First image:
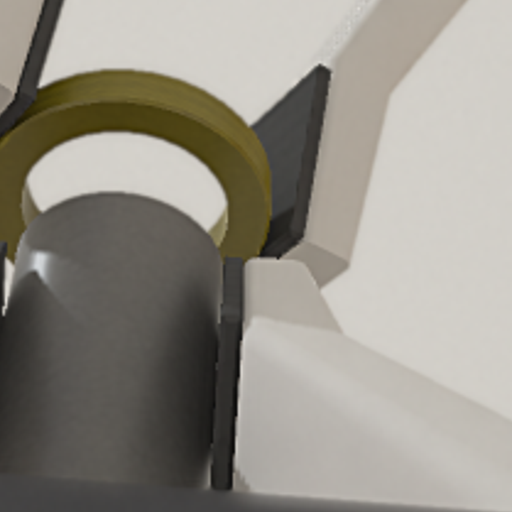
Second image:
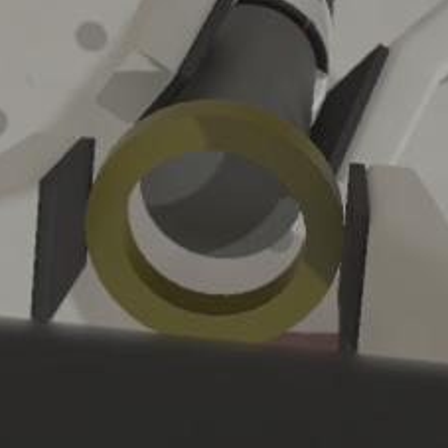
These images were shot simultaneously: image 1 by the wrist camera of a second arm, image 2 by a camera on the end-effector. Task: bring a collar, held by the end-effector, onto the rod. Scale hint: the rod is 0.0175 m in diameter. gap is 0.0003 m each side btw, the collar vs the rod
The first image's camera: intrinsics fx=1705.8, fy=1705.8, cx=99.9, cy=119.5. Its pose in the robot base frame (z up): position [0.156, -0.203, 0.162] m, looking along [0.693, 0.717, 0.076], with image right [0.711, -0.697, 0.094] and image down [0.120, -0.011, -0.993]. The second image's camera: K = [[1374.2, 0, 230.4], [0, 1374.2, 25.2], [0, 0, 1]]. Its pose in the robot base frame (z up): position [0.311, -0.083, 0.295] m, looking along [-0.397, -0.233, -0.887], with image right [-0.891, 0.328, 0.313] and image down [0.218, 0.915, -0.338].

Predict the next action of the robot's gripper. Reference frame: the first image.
It's lined up and straight, so slide it straight on.
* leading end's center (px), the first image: (124, 212)
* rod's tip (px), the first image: (119, 268)
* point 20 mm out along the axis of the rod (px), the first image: (138, 119)
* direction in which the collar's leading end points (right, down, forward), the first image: [-0.10, 0.63, -0.77]
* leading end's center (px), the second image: (217, 215)
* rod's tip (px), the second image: (221, 185)
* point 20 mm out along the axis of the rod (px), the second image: (199, 281)
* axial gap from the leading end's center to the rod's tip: 6.9 mm
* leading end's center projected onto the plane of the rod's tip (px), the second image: (224, 185)
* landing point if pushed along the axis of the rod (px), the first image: (117, 267)
